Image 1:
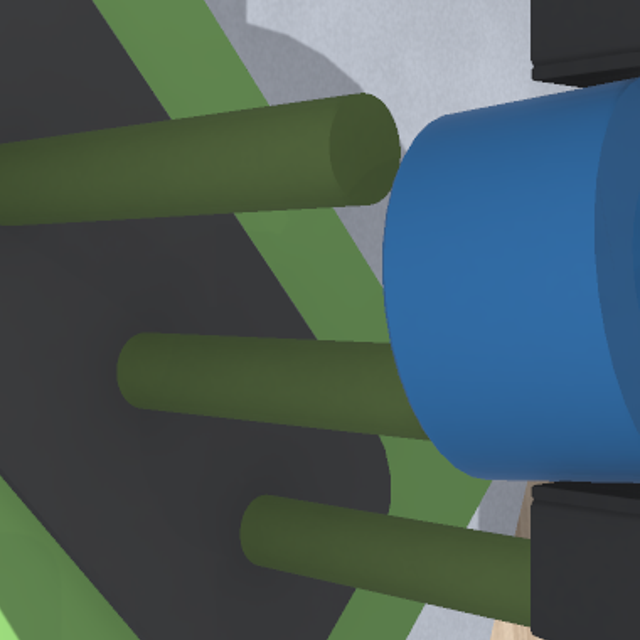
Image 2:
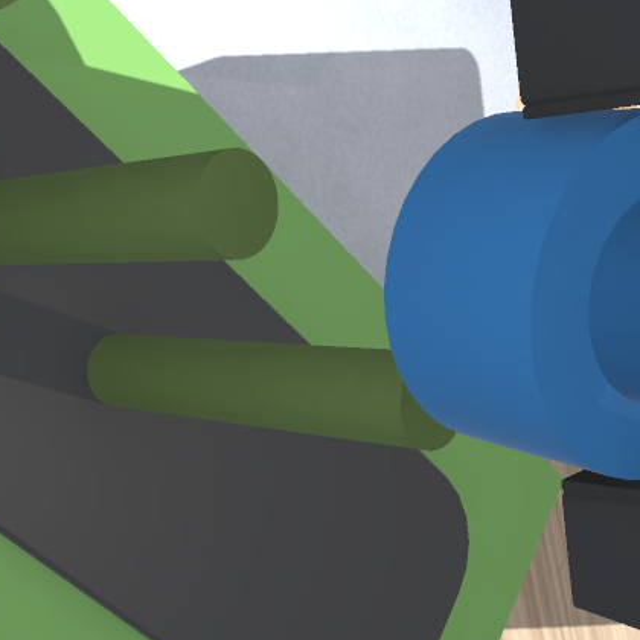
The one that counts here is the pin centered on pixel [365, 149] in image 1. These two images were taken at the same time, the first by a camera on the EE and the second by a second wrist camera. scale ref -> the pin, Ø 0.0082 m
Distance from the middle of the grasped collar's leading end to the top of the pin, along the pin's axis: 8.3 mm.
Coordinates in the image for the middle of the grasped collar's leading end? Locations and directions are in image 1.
[475, 295]
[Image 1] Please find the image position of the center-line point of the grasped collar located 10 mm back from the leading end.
[632, 281]
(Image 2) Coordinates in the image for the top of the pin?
[433, 401]
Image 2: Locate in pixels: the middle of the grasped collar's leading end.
[505, 276]
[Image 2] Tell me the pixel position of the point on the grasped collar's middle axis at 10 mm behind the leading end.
[625, 292]
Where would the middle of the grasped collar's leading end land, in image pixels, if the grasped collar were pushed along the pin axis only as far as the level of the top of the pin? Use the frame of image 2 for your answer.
[413, 277]
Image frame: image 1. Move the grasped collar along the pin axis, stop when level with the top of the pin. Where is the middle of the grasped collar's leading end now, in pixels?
[371, 294]
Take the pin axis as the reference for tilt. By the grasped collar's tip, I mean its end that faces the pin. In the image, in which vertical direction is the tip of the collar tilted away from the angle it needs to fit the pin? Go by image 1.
Down
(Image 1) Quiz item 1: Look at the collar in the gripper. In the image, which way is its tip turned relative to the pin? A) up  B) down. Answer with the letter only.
B
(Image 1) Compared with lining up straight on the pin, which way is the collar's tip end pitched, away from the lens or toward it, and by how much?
Toward the lens, 7°
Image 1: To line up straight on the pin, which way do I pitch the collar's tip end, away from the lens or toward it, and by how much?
Away from the lens, 7°
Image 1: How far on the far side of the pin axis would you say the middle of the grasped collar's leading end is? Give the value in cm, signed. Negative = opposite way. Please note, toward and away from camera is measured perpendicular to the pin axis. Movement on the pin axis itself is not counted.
0.01
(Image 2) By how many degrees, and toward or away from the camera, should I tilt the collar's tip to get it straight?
6 degrees, toward the camera.
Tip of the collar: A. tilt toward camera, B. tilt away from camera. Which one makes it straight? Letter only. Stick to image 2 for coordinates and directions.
A
